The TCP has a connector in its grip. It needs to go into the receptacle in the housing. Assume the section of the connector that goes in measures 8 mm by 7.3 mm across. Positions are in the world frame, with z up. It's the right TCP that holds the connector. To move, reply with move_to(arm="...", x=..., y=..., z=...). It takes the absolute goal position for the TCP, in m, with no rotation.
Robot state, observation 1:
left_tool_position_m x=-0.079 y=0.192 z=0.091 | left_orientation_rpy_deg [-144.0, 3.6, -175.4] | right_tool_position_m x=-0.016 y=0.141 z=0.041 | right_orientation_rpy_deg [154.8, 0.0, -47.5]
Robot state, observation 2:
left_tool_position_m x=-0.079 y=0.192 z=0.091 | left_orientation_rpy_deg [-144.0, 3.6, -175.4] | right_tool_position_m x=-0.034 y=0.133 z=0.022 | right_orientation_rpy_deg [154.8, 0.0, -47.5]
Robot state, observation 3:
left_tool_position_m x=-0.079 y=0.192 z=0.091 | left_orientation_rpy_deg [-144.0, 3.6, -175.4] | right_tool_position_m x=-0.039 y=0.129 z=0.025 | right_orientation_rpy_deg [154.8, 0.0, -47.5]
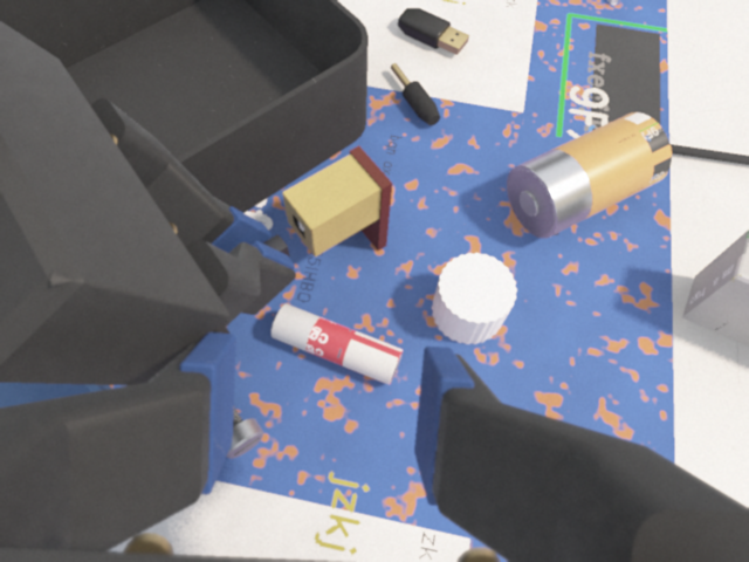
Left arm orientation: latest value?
[-144.0, 3.6, -175.4]

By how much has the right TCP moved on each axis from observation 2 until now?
x=-0.005 y=-0.004 z=0.003

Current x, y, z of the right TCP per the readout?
x=-0.039 y=0.129 z=0.025

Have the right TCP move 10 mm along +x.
move_to(arm="right", x=-0.029, y=0.129, z=0.025)
